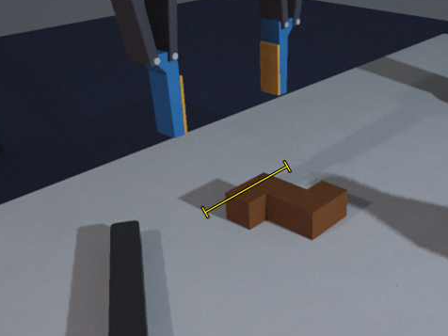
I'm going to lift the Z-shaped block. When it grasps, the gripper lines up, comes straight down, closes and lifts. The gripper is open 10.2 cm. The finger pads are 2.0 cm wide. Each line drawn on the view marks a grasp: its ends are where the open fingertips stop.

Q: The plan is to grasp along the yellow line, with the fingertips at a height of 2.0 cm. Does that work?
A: Yes.
